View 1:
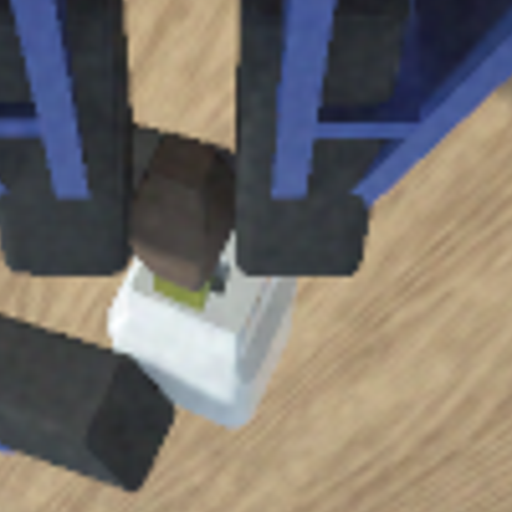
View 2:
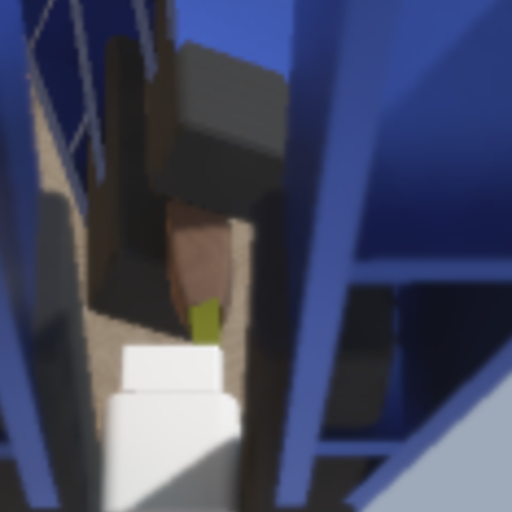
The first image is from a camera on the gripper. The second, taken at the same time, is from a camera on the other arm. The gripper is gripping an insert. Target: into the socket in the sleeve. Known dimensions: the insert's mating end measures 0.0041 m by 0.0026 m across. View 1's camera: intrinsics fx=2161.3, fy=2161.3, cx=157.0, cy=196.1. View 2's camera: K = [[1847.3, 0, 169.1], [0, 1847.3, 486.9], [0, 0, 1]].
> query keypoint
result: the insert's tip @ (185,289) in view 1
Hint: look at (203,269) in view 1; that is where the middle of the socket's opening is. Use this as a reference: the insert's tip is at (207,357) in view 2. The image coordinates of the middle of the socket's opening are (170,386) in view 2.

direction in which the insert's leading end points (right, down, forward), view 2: [0.03, 0.72, -0.69]
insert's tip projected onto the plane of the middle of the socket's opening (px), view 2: (207,385)
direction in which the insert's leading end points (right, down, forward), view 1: [0.02, 0.38, 0.92]
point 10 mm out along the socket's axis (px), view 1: (204,227)
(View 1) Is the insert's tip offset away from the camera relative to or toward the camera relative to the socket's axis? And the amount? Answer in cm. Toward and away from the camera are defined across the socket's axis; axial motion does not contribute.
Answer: toward, 0.30 cm
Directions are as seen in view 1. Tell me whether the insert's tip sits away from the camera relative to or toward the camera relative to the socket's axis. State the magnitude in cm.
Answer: toward, 0.30 cm
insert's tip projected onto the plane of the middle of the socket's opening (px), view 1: (185,304)
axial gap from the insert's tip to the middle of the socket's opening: 0.39 cm
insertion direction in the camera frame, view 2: [0.00, 0.71, -0.71]
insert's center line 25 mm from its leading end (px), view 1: (182,162)
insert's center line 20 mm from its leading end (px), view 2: (198,221)
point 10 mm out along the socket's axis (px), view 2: (171,315)
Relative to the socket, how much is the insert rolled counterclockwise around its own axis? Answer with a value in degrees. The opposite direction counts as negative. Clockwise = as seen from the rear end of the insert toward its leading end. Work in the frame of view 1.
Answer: -1
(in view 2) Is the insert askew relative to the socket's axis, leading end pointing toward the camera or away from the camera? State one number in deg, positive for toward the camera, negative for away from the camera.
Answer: -1
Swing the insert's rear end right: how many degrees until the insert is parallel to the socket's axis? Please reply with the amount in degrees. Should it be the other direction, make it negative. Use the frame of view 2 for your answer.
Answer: 2
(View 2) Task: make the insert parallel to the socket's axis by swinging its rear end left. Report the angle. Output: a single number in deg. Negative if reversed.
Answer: -2
